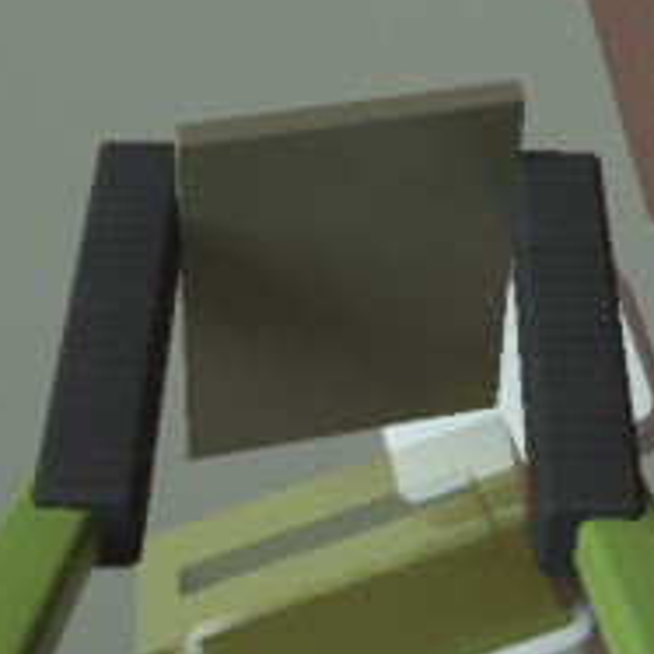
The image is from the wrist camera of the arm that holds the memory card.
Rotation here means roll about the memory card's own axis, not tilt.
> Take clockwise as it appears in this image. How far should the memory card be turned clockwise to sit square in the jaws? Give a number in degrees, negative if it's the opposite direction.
12
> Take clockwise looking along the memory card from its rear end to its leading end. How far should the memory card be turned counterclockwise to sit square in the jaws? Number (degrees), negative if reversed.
-12
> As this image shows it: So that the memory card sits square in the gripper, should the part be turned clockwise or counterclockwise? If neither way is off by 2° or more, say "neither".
clockwise
